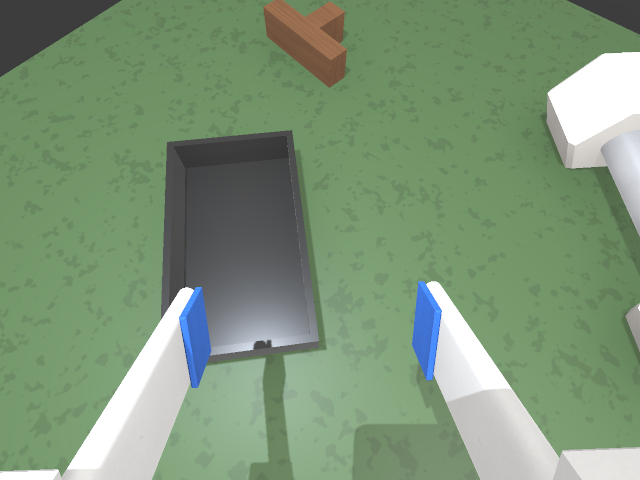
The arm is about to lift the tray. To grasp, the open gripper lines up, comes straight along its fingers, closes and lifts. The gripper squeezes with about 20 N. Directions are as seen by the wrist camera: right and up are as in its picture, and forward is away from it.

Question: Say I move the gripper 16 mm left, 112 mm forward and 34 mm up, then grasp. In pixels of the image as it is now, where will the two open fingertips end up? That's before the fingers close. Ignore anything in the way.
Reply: (236, 224) and (341, 222)

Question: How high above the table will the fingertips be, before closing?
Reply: 13 mm

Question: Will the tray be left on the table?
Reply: No.

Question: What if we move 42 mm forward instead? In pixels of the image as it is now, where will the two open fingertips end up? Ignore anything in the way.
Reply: (237, 298) and (389, 294)

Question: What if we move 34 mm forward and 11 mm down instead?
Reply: (233, 329) and (393, 324)
